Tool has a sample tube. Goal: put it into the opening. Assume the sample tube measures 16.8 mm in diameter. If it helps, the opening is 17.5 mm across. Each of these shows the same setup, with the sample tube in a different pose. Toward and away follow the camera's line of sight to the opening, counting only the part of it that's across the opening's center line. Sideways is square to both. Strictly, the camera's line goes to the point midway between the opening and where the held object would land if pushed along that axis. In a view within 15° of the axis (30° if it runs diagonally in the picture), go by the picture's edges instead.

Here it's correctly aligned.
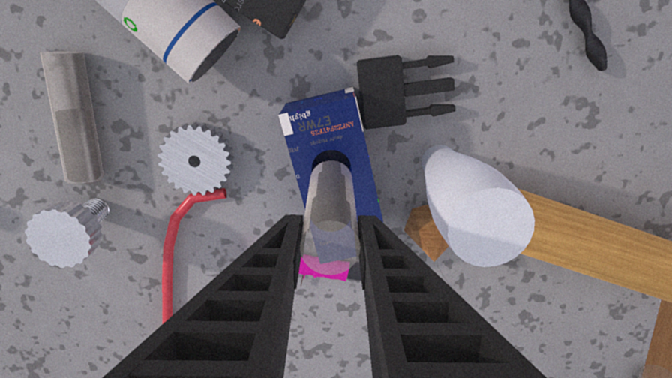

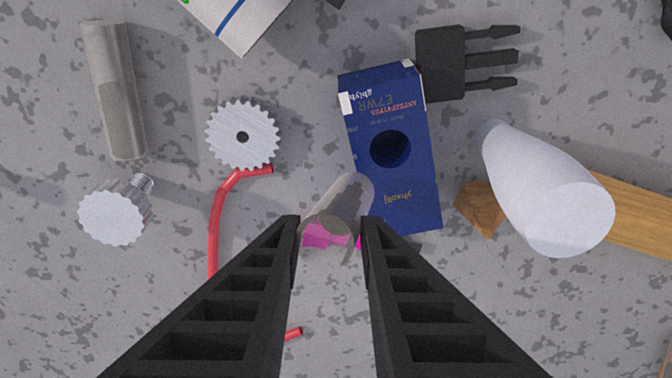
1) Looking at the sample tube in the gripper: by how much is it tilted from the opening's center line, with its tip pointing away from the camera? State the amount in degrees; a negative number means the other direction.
15
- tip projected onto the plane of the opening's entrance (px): [352, 176]
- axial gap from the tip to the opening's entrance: 14.0 mm

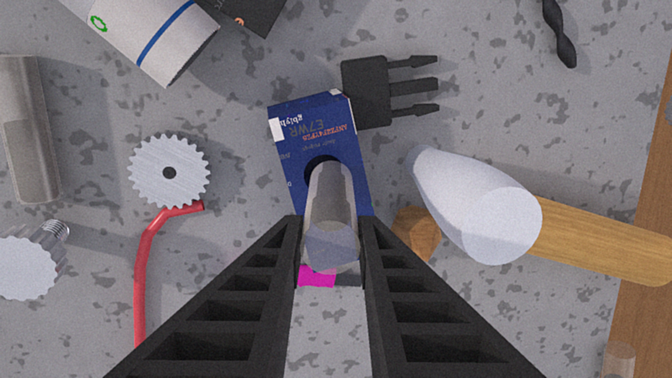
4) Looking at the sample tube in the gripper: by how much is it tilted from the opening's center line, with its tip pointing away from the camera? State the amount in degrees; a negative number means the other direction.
4
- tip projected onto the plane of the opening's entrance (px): [328, 174]
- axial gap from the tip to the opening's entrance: 7.1 mm

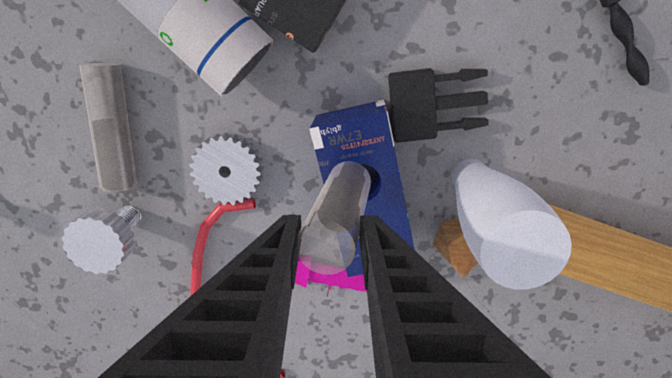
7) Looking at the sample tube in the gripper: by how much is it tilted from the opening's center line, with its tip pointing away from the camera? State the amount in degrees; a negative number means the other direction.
0
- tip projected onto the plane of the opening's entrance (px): [350, 171]
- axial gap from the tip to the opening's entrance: 12.3 mm

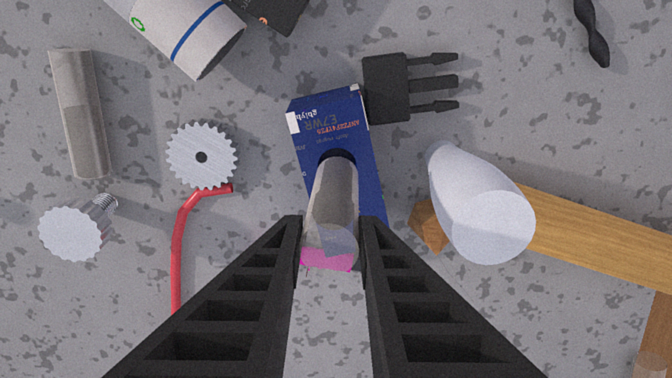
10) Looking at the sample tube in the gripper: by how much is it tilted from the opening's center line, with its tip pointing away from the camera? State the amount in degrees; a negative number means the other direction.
0
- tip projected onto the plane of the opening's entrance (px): [336, 160]
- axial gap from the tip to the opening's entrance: 18.7 mm
